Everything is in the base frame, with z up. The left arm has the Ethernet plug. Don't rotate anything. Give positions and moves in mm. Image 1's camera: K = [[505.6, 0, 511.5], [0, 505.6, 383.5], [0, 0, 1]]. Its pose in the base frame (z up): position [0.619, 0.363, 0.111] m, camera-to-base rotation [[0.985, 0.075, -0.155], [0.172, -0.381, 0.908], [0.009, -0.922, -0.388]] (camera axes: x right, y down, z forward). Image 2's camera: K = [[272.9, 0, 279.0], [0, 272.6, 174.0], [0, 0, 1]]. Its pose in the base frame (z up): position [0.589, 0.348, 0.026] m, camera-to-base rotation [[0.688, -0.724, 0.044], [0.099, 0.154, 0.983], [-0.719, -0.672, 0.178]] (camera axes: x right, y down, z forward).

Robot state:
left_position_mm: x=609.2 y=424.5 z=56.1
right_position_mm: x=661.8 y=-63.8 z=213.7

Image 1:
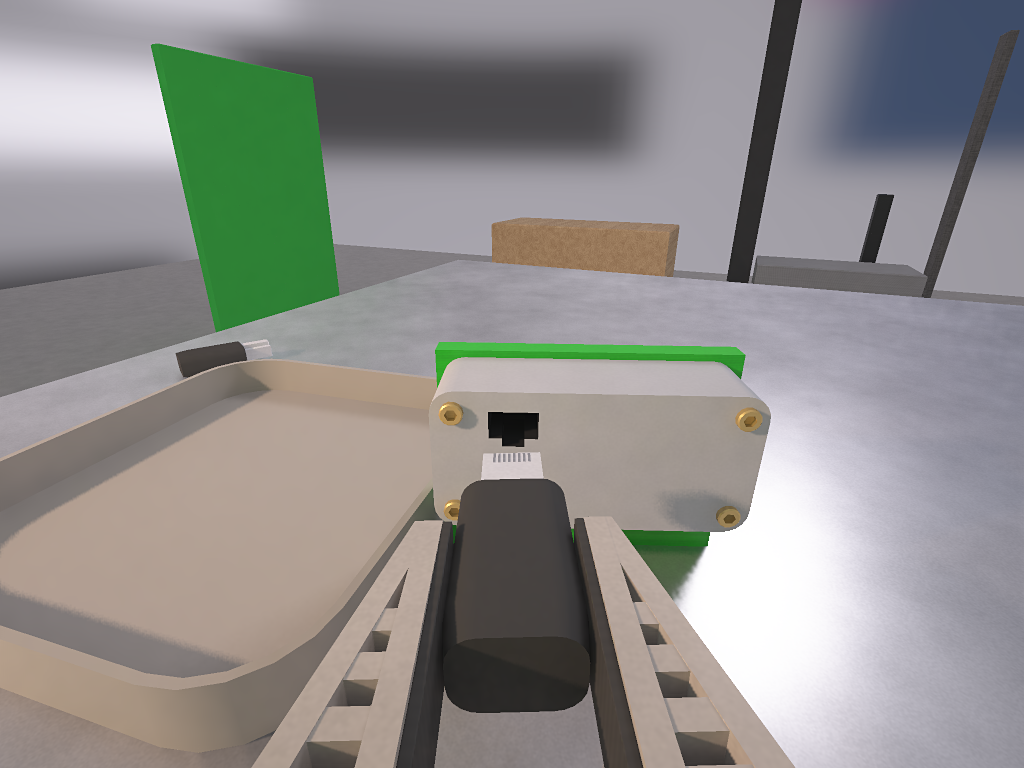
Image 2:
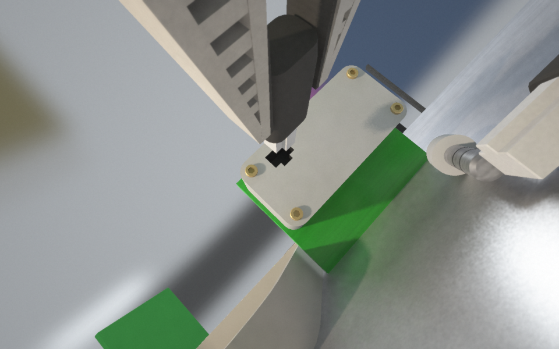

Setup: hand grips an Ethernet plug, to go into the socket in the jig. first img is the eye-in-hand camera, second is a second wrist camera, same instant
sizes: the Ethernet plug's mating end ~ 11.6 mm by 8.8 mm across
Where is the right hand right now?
x=661.8 y=-63.8 z=213.7

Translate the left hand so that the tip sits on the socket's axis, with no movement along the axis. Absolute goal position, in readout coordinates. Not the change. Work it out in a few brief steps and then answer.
Now at x=609.2 y=424.5 z=56.1
Move by x=-0.2 y=0.0 z=0.0
x: 609.2 - 0.2 = 609.0
y: 424.5 + 0.0 = 424.5
z: 56.1 + 0.0 = 56.1
So: x=609.0 y=424.5 z=56.1
